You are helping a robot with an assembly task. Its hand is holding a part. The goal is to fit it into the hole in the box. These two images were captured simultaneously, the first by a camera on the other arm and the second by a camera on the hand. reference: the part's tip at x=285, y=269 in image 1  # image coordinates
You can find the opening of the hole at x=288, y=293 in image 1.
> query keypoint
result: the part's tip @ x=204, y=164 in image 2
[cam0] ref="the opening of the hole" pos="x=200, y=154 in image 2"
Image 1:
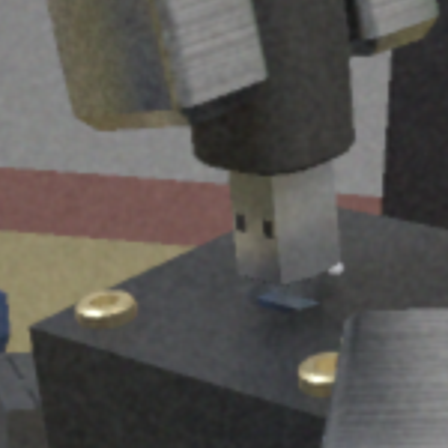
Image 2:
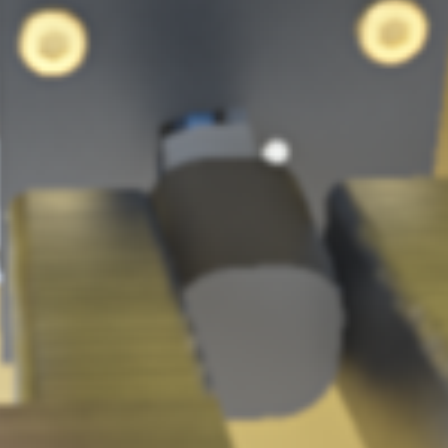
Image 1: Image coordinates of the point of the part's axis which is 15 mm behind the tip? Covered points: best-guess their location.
x=271, y=121

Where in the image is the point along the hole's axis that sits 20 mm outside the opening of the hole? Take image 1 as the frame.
x=270, y=95

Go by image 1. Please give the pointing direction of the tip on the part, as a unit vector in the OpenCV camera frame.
[0.05, 0.89, 0.45]

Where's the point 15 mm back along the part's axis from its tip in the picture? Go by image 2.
x=227, y=246

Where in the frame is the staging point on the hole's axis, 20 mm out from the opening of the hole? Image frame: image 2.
x=231, y=264

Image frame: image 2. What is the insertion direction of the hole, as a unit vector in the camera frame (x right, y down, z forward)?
[-0.01, -0.52, 0.86]

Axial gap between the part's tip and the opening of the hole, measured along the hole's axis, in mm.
2.4 mm

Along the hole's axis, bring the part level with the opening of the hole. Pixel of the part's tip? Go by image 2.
x=201, y=152

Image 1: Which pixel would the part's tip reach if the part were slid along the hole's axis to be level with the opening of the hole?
x=287, y=292

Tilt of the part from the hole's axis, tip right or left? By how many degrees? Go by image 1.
0.0 degrees

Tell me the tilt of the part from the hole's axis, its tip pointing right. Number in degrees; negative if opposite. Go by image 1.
0.0
